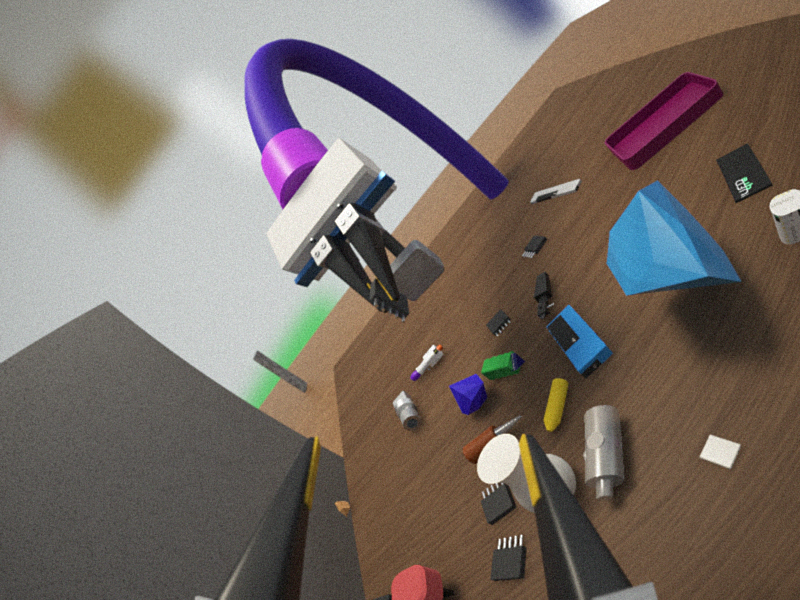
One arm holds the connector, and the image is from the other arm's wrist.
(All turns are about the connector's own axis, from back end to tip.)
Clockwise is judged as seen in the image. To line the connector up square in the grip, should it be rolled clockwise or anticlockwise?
clockwise
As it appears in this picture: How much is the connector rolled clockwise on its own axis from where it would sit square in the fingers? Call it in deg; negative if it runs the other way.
-6
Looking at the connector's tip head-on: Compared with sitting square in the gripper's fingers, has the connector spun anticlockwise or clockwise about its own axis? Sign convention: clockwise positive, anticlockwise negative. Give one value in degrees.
-6
